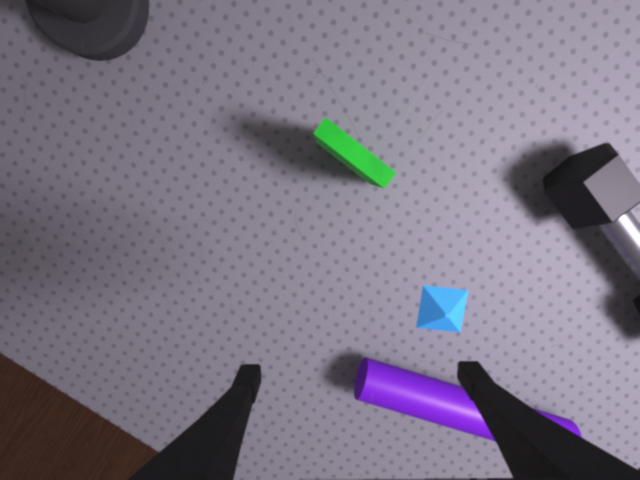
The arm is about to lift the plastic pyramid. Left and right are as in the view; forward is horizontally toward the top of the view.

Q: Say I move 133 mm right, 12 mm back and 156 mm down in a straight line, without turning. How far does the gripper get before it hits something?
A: All the way
